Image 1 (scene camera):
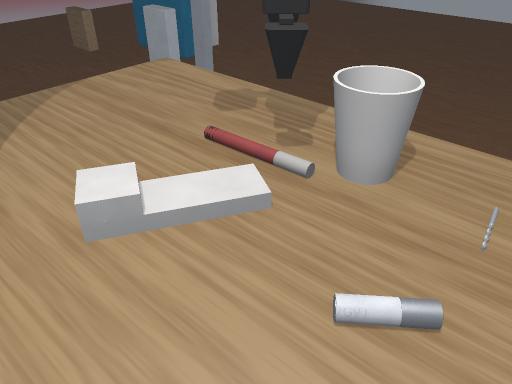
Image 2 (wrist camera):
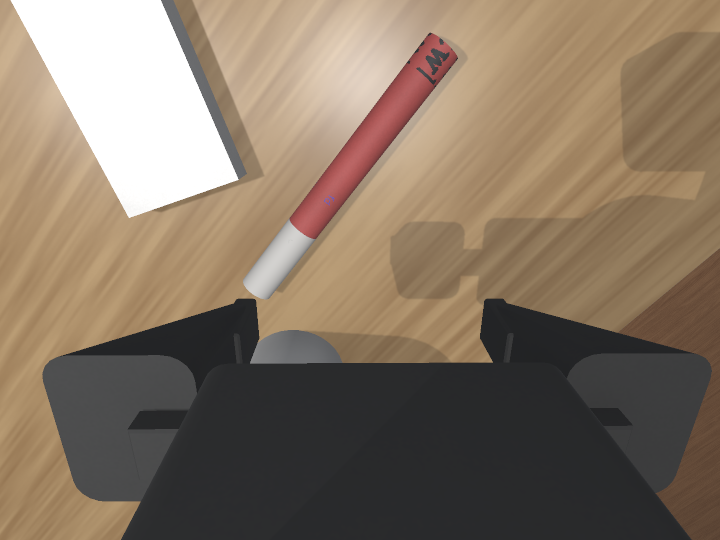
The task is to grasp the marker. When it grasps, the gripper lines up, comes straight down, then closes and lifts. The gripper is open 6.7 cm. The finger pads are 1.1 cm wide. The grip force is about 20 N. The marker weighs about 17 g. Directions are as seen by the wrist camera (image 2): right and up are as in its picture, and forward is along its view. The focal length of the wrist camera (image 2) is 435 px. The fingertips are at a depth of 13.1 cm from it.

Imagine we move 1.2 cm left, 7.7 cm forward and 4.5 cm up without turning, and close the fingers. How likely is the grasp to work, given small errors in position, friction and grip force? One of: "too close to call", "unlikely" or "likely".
likely
